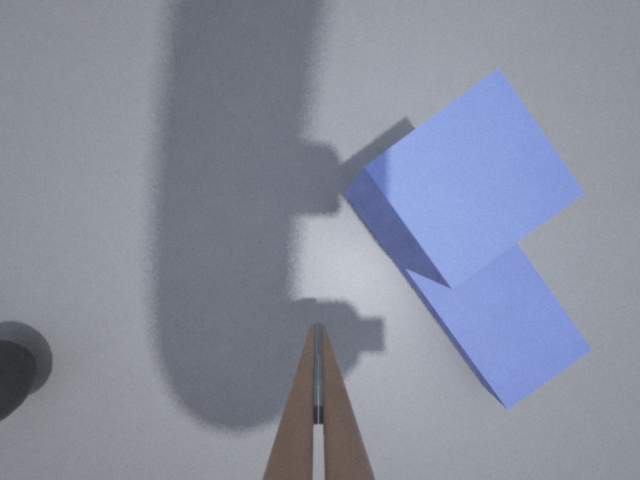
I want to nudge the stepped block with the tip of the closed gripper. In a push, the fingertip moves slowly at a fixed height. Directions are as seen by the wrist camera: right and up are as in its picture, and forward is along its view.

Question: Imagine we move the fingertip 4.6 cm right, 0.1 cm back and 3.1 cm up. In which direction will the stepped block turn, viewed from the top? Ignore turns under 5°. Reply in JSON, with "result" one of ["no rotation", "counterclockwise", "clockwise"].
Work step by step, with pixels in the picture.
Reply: The push goes from [317, 329] to [427, 256].
In the picture, it goes mostly right.
The center of mass is at [453, 235].
The push's line passes through the center of mass.
Pushing right, through the center of mass, slides it with almost no turn.
Answer: {"result": "no rotation"}
